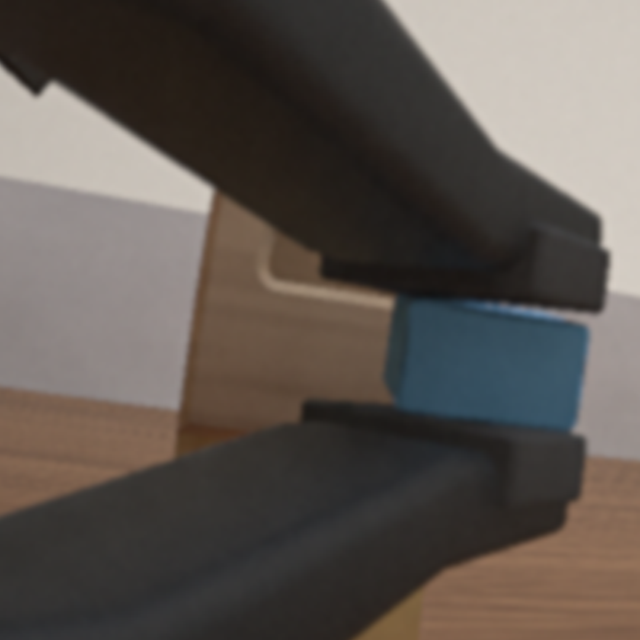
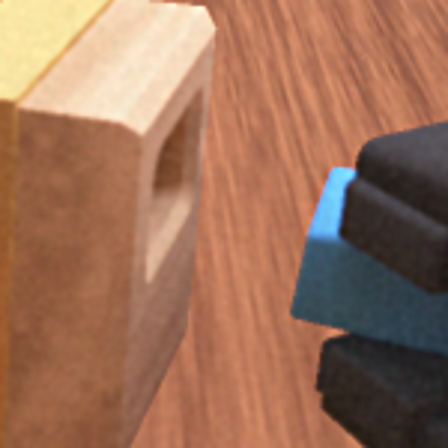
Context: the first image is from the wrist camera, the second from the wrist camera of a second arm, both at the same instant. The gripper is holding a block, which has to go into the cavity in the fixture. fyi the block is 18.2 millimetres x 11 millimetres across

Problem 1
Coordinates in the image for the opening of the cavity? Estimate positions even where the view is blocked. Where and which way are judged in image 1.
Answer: (348, 242)
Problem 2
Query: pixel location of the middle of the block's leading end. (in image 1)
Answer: (464, 349)
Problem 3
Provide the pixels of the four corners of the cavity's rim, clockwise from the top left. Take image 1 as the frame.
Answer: (281, 183), (431, 207), (416, 302), (265, 278)
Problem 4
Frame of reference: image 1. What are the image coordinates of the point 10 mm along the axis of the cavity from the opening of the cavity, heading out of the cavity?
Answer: (351, 235)
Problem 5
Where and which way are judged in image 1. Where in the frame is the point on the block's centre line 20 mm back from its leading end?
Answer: (493, 367)
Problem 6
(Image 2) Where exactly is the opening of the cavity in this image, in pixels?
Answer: (175, 181)
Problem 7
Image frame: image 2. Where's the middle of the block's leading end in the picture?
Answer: (311, 239)
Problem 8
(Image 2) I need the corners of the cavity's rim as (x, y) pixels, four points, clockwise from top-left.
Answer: (202, 92), (192, 198), (147, 276), (157, 162)
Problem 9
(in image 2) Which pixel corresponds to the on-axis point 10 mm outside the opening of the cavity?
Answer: (276, 196)
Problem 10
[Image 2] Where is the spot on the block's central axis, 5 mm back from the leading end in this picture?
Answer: (358, 250)
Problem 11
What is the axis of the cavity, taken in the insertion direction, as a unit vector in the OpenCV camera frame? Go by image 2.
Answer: [-0.91, -0.17, 0.37]
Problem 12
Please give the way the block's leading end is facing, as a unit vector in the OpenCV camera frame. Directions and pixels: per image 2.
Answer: [-0.91, -0.24, 0.33]
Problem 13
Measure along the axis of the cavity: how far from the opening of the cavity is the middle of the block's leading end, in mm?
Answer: 12.3 mm
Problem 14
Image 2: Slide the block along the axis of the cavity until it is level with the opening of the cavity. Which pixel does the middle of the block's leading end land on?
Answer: (198, 221)
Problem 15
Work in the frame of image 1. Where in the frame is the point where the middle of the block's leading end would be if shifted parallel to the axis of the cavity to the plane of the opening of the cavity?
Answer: (450, 348)
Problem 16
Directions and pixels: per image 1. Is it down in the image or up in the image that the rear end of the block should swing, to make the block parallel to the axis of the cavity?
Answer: Up
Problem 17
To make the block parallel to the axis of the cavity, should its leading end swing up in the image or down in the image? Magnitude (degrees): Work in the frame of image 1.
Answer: Down, 4.4°
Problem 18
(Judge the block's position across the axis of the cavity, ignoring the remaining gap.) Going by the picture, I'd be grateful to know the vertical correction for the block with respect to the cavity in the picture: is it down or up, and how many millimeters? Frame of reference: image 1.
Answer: Up, 13.2 mm
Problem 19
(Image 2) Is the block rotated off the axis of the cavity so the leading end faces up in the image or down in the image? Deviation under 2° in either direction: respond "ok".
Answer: Up
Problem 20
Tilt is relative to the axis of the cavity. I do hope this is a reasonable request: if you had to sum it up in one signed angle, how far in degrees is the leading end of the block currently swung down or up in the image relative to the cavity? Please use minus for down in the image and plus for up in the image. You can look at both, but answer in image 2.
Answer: +3.9°
